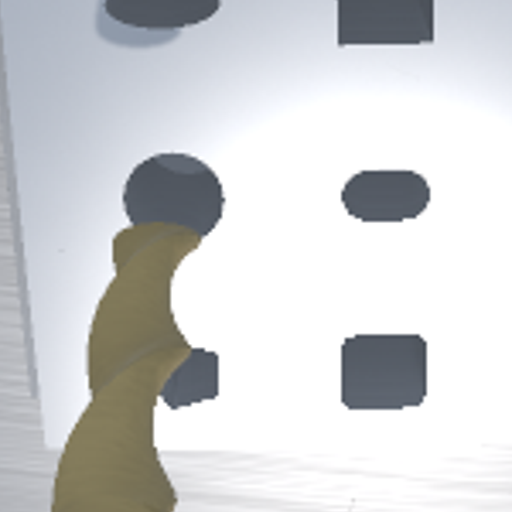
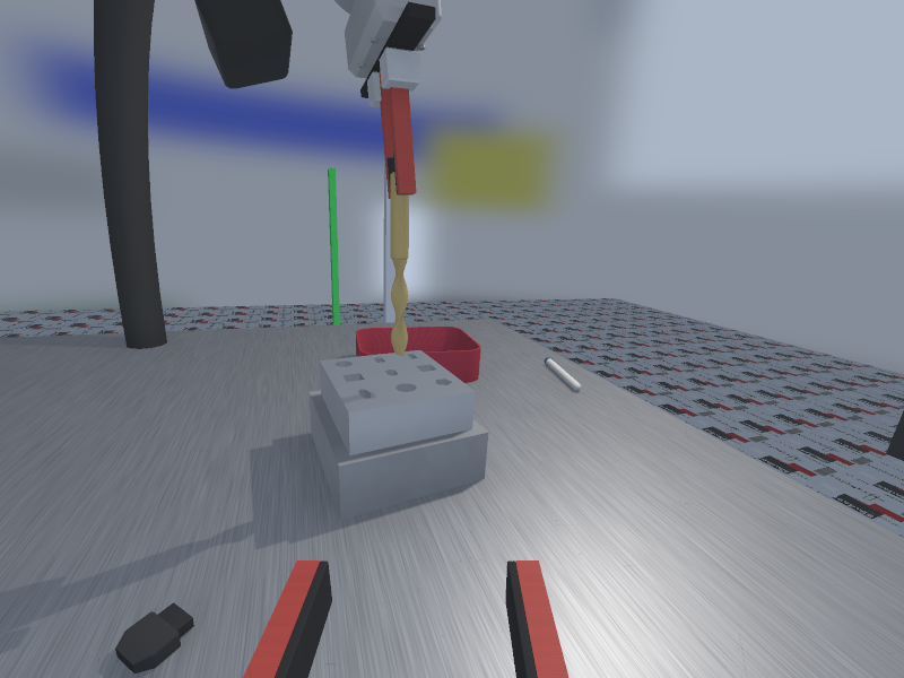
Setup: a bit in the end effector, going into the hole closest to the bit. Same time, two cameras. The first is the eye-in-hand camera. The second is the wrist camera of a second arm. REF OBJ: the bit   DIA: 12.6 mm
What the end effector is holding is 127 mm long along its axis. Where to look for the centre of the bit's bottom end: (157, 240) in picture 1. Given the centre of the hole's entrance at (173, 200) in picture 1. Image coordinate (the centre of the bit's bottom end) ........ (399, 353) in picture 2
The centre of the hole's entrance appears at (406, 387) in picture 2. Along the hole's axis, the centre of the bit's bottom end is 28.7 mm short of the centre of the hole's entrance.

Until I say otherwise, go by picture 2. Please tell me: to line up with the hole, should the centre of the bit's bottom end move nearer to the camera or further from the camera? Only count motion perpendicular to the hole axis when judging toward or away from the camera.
further
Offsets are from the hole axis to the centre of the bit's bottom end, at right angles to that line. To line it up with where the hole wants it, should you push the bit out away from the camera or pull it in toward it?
Push out
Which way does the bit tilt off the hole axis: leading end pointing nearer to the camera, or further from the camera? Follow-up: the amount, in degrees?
1 deg nearer
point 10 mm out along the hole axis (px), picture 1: (168, 225)
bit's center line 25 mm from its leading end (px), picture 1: (143, 324)
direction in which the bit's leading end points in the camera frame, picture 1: [0.07, -0.35, 0.94]
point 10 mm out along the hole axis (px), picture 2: (406, 375)
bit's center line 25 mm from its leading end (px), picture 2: (399, 320)
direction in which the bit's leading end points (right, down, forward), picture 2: [-0.04, 0.96, 0.26]
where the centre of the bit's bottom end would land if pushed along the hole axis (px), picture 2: (398, 388)
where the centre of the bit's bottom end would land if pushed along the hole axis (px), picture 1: (173, 165)
